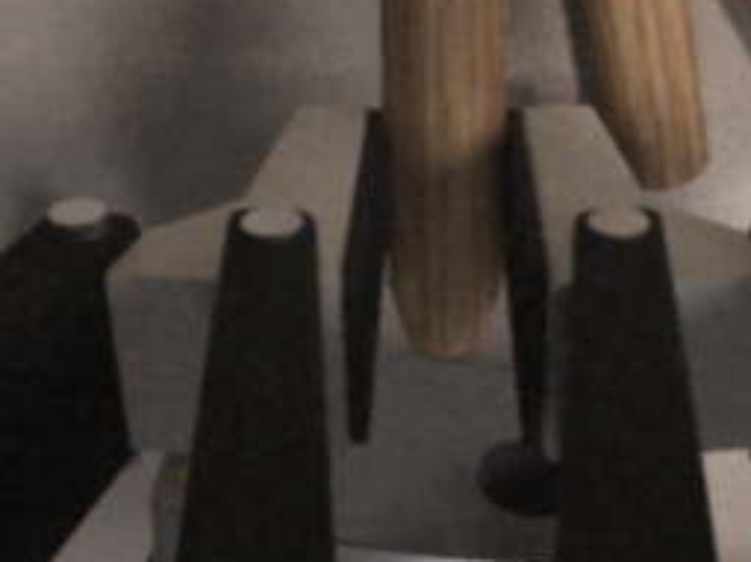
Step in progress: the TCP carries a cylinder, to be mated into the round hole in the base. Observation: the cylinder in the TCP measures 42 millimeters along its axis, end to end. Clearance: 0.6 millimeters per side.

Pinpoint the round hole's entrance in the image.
(531, 476)

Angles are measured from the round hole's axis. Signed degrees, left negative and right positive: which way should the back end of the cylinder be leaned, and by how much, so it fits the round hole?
+8°

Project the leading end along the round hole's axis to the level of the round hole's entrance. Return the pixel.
(424, 464)

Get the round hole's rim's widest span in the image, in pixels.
112

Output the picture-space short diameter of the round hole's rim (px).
78

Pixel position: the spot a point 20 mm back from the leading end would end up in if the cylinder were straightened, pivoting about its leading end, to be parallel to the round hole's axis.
(469, 183)

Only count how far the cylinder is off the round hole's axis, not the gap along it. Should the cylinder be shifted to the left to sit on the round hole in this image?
No

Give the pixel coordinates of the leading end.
(445, 334)

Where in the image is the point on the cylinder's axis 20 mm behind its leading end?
(444, 174)

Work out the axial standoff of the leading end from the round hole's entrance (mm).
21.3

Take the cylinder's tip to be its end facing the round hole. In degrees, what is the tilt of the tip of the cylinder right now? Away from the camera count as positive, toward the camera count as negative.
-3°

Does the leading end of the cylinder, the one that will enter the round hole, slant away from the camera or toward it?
toward
